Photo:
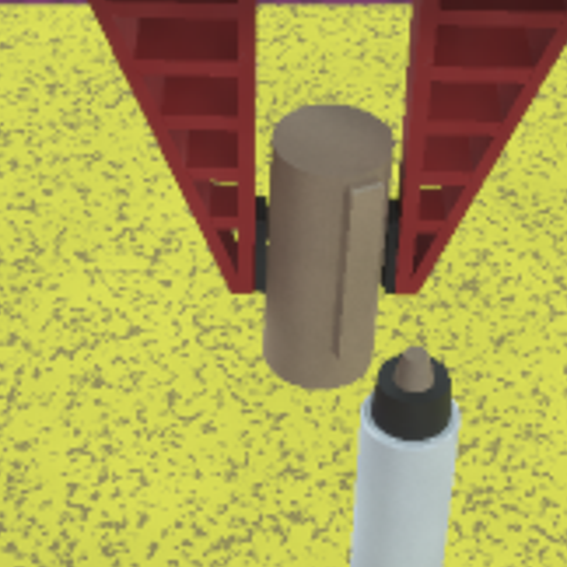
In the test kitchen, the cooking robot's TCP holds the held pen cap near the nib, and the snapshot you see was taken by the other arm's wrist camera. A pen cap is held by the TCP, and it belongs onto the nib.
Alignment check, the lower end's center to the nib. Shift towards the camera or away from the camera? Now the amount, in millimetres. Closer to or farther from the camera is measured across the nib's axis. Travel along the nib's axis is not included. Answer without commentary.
3.9 mm away
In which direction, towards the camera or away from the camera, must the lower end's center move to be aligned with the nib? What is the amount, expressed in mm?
3.9 mm away
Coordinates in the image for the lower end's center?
(318, 351)
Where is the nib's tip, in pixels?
(416, 354)
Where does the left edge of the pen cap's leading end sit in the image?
(262, 347)
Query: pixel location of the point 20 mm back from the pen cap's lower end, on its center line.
(324, 265)
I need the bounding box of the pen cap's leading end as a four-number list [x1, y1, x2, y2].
[262, 314, 373, 391]
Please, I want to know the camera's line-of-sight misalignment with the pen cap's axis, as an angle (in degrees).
46.2
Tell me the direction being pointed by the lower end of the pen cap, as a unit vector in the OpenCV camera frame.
[-0.09, 0.76, 0.65]
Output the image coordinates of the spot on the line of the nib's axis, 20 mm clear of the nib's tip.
(424, 267)
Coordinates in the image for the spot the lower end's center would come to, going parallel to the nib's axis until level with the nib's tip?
(317, 362)
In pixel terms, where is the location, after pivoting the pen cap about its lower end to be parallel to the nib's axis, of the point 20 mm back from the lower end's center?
(321, 263)
